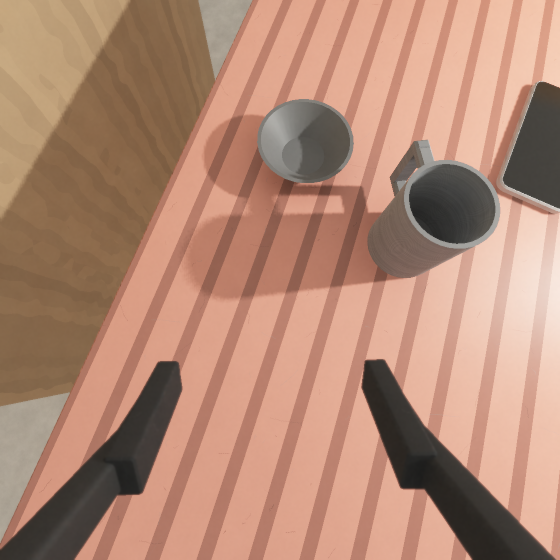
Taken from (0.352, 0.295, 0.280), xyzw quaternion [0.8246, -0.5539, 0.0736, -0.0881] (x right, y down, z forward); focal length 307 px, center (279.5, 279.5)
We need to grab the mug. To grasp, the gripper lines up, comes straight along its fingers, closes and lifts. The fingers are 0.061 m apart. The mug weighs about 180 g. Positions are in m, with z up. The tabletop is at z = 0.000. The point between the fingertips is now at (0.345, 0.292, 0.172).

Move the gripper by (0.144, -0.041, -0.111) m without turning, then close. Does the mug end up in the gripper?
Yes.

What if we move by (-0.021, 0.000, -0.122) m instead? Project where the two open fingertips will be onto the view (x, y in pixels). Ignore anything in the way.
(217, 391) and (303, 390)

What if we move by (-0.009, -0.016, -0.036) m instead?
(228, 403) and (366, 402)

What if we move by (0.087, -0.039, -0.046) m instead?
(345, 240) and (457, 240)

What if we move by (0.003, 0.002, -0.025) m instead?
(197, 361) and (343, 360)

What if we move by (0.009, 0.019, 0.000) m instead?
(142, 328) and (318, 327)

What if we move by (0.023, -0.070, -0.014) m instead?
(386, 386) and (542, 384)

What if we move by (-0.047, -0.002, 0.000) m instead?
(116, 531) and (318, 526)

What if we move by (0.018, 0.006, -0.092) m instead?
(225, 334) and (320, 333)
